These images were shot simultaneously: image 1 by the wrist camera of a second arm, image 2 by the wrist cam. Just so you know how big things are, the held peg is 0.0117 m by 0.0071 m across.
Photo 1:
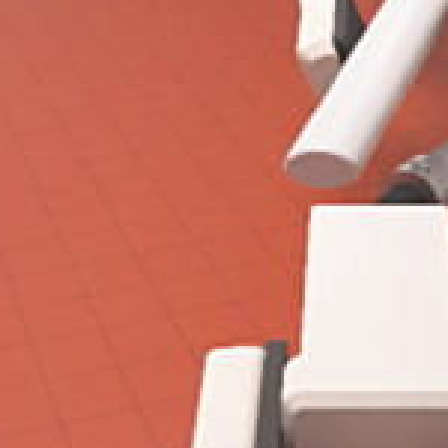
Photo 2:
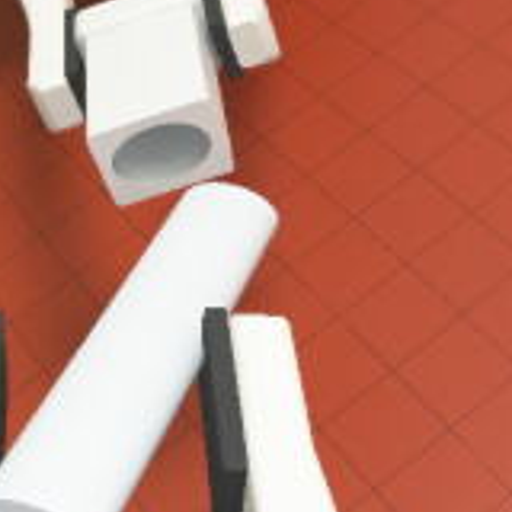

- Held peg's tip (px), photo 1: (320, 170)
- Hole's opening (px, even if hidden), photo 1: (380, 246)
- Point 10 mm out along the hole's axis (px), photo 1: (379, 200)
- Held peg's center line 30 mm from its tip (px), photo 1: (398, 40)
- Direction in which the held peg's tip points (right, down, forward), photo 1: [-0.36, 0.75, -0.56]
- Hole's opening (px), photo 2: (161, 153)
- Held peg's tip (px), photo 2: (231, 209)
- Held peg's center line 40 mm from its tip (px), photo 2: (95, 431)
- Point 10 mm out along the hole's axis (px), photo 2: (166, 199)
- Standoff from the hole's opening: 16 mm
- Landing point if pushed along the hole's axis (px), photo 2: (217, 132)
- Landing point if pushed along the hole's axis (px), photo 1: (315, 243)

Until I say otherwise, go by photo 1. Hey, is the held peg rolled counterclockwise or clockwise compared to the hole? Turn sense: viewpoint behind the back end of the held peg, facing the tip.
Clockwise

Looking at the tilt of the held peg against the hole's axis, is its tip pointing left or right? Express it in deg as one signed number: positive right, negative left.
-21

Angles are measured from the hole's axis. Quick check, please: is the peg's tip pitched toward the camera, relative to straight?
No

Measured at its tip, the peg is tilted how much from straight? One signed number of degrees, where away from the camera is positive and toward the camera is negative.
+13°

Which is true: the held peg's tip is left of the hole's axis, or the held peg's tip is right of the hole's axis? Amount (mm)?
Left, 8 mm
